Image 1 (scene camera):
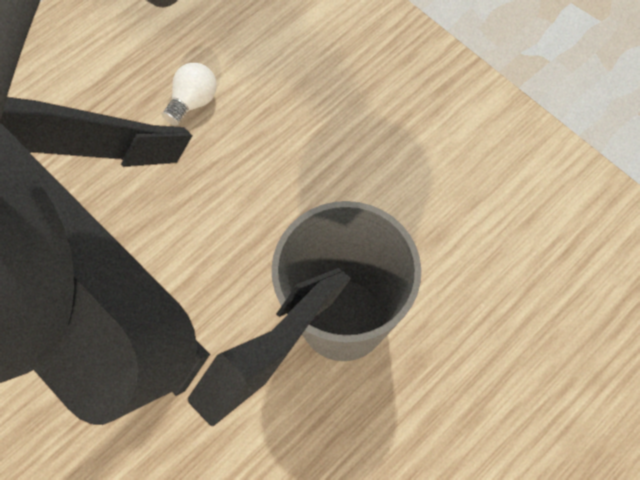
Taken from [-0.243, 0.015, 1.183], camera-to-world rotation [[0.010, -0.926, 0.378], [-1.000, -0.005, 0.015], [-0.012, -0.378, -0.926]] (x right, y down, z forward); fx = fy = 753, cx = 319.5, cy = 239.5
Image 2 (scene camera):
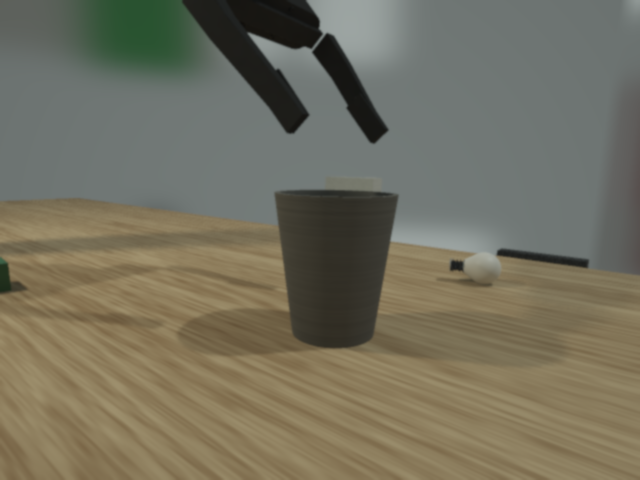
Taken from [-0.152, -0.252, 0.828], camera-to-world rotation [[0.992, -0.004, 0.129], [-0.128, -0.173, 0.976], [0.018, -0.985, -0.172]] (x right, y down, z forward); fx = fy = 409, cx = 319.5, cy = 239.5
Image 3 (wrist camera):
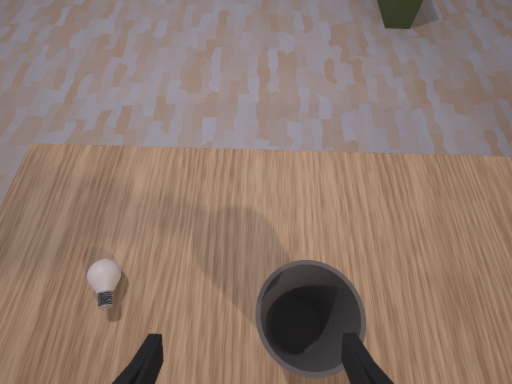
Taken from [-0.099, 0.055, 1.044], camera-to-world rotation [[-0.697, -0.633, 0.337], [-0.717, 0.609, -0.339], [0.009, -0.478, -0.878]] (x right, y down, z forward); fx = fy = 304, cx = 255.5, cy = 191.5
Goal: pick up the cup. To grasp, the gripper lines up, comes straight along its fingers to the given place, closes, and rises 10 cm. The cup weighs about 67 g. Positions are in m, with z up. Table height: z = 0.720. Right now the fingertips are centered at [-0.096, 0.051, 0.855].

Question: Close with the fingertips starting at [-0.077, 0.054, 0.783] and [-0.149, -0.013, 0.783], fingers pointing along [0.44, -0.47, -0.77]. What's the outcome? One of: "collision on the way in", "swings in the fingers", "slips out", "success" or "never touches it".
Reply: success
